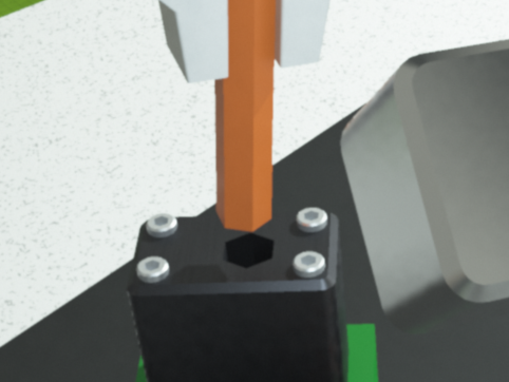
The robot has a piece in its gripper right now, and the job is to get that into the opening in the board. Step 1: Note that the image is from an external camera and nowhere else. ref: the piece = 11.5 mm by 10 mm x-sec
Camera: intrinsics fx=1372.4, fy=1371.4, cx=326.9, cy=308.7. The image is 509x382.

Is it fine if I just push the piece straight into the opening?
Not yet. Swing the piece's back end 6 degrees to the left, pivoting on its bottom. Roll it 23 degrees clockwise, as seen from its back end. Then slide it straight in.
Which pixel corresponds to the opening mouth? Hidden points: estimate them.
[248, 250]
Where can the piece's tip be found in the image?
[243, 216]
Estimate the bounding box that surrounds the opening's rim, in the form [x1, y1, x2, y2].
[222, 233, 274, 267]
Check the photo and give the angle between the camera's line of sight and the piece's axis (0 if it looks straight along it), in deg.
52
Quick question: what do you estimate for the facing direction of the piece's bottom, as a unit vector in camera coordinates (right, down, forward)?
[-0.04, 0.74, 0.67]
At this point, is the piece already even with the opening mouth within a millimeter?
No
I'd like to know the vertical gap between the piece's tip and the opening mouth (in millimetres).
9.0
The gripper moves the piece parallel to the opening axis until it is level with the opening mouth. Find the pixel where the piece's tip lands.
[248, 250]
